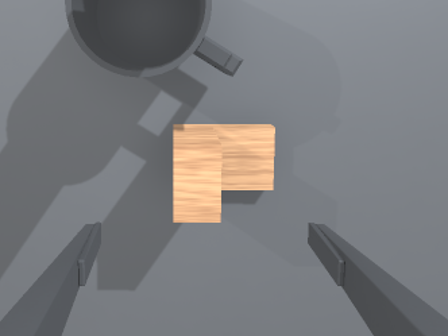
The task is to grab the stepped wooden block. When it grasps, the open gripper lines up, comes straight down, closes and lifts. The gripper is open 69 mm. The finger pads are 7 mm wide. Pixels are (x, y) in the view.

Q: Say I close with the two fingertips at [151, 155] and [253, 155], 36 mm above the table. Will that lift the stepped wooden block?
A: Yes.
